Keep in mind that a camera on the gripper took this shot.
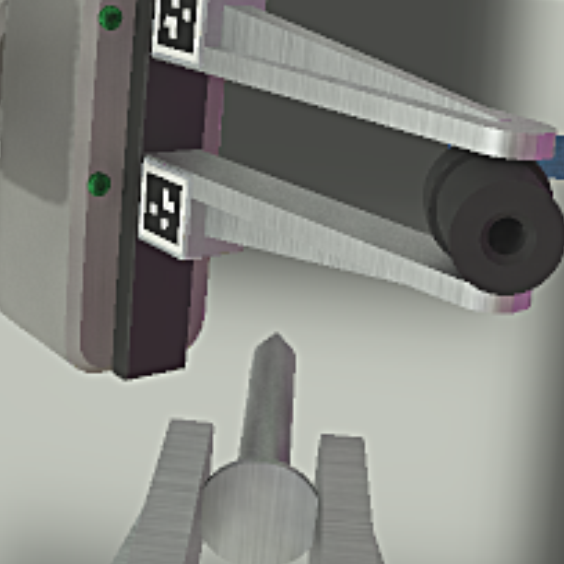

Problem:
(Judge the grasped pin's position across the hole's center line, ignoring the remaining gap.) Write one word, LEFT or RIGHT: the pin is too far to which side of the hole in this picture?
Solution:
LEFT

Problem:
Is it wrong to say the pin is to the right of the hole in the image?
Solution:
Yes
